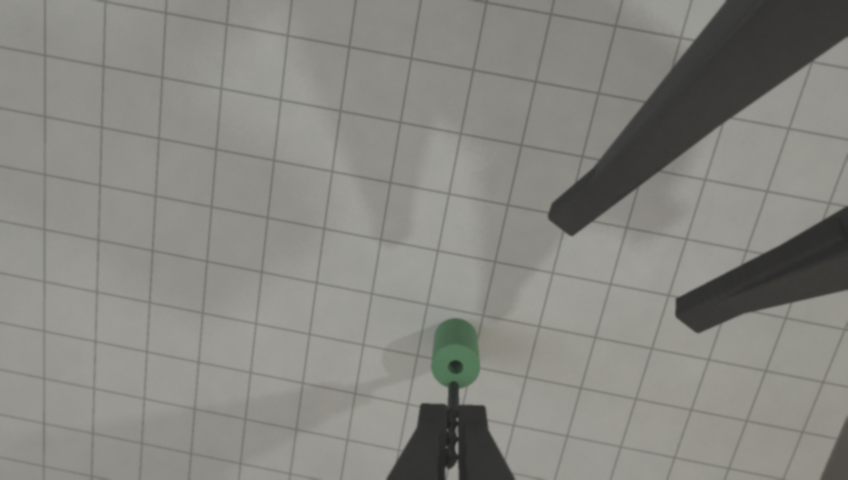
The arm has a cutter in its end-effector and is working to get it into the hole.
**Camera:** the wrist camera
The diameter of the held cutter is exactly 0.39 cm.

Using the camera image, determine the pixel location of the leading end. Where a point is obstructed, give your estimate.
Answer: [453, 385]

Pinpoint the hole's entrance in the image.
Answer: [455, 367]

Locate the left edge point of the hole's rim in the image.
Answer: [447, 367]

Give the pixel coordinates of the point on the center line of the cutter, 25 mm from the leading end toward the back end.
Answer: [453, 416]

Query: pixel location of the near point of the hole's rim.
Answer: [455, 360]

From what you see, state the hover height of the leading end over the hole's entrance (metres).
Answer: 0.000

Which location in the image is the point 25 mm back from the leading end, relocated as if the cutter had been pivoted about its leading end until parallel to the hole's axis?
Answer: [453, 426]

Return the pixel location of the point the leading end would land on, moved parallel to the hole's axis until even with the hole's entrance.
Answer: [453, 385]

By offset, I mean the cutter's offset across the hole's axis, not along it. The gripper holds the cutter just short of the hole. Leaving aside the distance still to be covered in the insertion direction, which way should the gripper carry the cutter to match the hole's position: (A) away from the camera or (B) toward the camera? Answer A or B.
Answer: B

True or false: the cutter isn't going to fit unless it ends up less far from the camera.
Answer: True

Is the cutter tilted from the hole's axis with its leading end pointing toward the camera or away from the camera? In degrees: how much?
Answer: 8° away

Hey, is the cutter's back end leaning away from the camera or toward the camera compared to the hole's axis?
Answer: toward

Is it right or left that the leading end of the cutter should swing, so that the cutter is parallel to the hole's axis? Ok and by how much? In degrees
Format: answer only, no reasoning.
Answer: 0°
